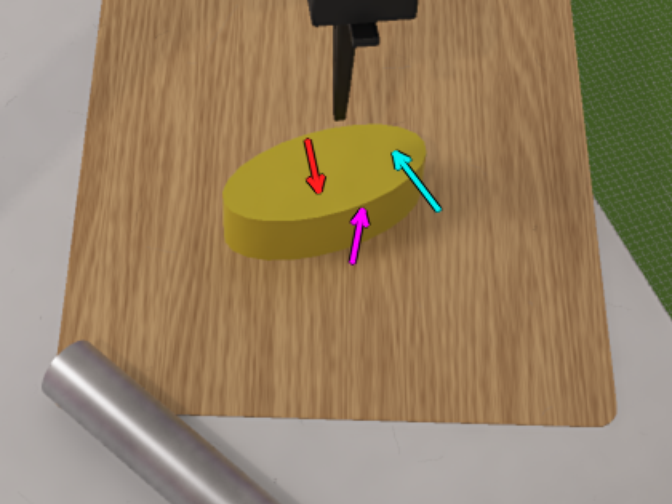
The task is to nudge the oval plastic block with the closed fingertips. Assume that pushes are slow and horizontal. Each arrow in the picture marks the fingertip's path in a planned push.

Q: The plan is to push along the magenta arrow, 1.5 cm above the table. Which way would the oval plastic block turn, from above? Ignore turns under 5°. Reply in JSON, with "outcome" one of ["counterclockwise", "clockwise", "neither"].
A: {"outcome": "counterclockwise"}
